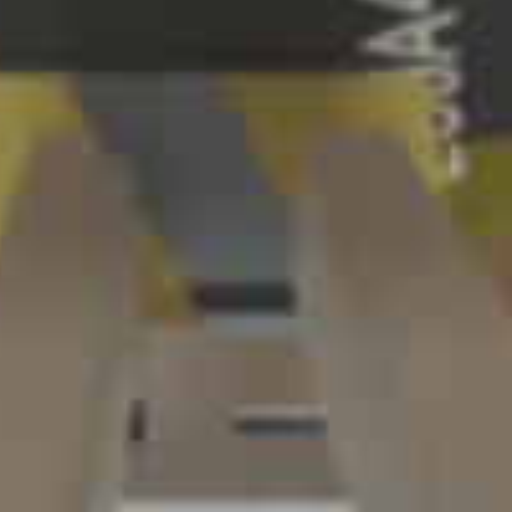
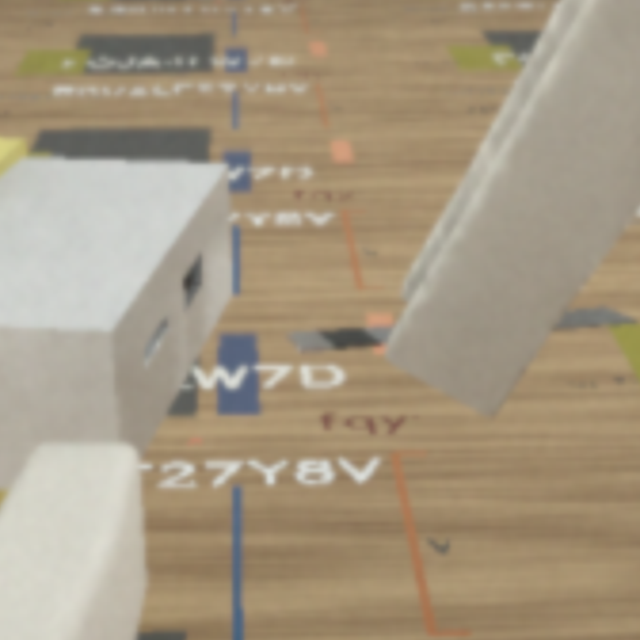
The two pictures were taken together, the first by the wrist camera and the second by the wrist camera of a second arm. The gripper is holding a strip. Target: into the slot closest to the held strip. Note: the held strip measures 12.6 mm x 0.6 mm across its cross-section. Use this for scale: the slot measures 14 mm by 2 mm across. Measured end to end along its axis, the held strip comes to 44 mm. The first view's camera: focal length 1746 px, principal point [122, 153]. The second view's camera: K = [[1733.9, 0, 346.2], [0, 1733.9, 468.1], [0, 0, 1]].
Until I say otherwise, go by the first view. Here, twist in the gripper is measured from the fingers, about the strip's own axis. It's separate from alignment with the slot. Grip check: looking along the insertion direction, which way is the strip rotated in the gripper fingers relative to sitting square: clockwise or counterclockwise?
Clockwise

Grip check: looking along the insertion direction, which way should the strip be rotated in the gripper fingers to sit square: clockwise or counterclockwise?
Counterclockwise

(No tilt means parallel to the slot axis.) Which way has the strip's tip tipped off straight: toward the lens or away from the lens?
Away from the lens, by 5°.

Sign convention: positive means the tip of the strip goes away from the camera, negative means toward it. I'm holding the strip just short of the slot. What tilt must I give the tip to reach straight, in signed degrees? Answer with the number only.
-5

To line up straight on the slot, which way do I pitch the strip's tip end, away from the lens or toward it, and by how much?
Toward the lens, 5°

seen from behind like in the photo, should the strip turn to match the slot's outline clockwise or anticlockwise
anticlockwise

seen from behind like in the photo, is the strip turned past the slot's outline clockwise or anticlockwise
clockwise

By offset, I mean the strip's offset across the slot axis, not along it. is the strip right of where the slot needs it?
no

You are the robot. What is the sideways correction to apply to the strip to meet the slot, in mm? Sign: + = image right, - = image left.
+4.5 mm

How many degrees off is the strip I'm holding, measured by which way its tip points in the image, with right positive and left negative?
17°

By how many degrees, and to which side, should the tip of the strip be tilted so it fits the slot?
17° to the left
